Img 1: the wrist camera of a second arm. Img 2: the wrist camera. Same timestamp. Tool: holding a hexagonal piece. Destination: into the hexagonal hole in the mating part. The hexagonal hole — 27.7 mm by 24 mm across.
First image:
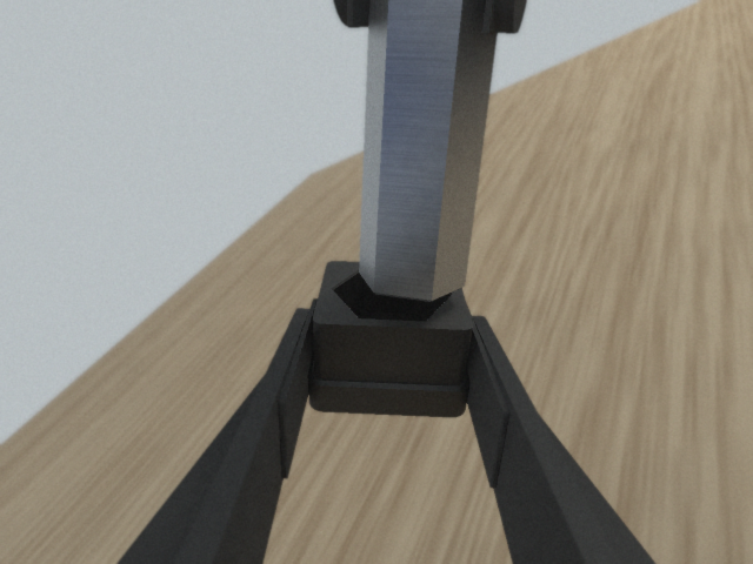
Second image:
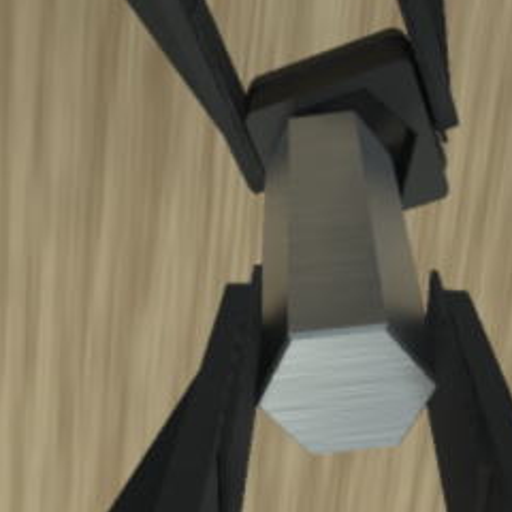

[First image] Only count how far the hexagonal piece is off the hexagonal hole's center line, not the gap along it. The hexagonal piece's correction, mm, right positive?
-4.1 mm

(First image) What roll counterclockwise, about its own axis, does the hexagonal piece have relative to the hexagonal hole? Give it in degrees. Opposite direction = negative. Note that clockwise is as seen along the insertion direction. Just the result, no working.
-12.7

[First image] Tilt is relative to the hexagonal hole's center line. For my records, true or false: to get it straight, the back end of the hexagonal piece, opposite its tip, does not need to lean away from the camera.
True

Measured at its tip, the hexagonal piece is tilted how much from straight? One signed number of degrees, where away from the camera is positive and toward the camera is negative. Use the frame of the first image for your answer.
-7.1°

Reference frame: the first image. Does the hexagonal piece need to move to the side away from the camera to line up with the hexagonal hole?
Yes

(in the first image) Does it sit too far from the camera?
No.
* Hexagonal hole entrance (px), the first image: (392, 291)
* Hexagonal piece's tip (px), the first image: (410, 281)
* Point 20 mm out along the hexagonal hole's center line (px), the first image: (397, 210)
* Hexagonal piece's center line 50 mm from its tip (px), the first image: (430, 36)
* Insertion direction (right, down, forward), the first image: [-0.04, 0.88, 0.48]
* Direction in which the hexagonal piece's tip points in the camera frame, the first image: [-0.05, 0.93, 0.37]
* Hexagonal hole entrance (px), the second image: (349, 156)
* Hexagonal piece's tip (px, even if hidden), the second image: (327, 163)
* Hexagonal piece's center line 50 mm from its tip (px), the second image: (340, 319)
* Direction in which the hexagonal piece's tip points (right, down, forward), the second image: [0.00, -0.55, 0.84]
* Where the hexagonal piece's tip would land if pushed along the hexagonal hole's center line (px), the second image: (327, 157)
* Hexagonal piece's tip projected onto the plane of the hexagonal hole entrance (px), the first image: (409, 294)

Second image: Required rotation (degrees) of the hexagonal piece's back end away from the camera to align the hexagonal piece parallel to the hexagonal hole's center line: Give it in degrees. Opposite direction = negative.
-6.9

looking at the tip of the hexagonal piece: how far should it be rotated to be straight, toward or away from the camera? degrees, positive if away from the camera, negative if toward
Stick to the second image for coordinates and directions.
+6.9°
